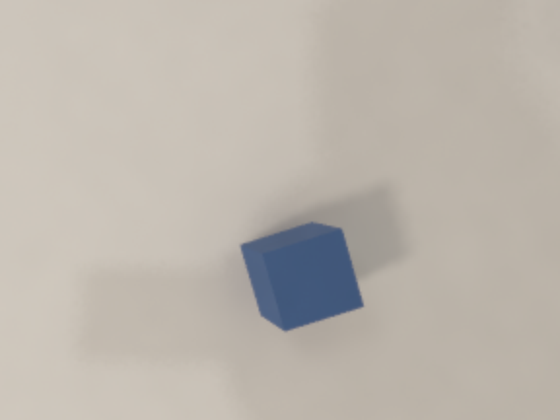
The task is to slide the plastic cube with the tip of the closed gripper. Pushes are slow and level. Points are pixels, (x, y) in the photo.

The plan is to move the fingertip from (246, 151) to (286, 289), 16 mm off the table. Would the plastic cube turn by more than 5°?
Yes
